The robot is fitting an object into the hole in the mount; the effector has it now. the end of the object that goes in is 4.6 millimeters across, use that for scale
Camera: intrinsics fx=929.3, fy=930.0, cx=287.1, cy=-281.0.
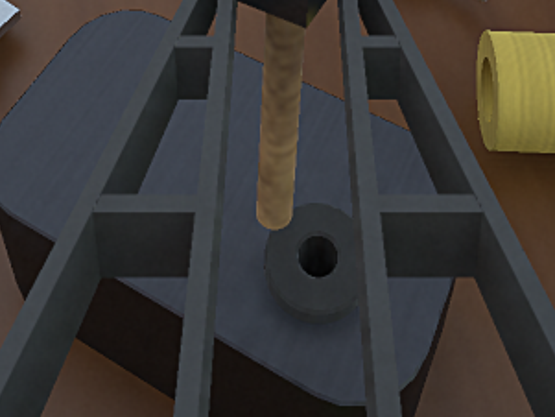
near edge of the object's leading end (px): [272, 229]
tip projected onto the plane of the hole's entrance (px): [273, 235]

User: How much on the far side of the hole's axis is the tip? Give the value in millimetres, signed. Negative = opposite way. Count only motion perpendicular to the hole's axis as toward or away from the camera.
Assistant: +2.0

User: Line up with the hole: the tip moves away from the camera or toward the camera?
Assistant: toward

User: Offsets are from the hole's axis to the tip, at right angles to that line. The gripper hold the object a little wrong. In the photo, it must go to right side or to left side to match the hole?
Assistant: Right side

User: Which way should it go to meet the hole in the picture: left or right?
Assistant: Right
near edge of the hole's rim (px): [317, 275]
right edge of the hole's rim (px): [338, 256]
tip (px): [274, 213]
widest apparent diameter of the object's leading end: 36 px
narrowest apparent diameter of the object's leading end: 32 px
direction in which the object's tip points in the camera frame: [-0.05, 0.91, 0.41]

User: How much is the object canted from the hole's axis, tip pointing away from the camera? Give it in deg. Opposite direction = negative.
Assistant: -11

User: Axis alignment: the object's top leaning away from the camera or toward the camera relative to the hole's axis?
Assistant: away
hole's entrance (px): [318, 254]
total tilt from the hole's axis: 11°
